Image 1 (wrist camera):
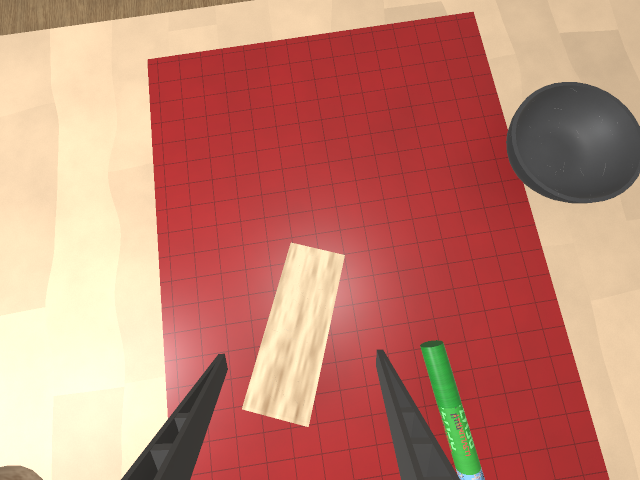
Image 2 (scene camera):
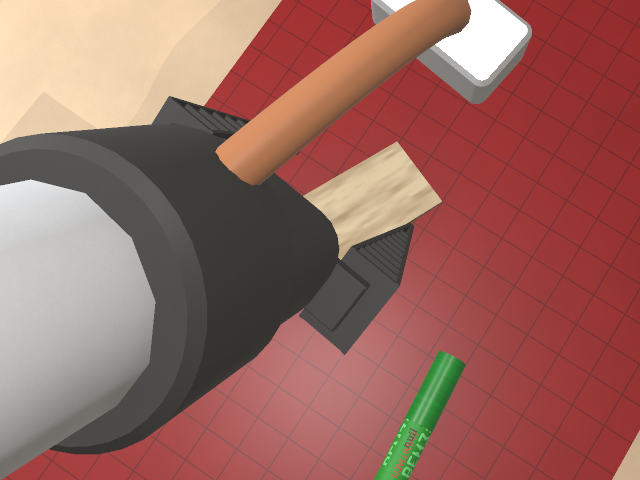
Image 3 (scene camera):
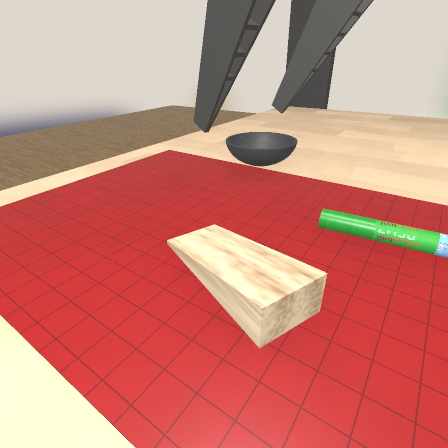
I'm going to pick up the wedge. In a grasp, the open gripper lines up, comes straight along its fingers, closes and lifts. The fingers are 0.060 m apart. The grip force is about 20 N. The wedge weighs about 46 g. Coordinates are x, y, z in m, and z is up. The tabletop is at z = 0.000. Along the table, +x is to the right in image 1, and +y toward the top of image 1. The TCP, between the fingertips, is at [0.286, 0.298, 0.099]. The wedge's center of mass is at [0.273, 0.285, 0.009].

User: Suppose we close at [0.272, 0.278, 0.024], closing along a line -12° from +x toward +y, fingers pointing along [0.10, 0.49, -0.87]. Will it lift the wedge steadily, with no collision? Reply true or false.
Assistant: false
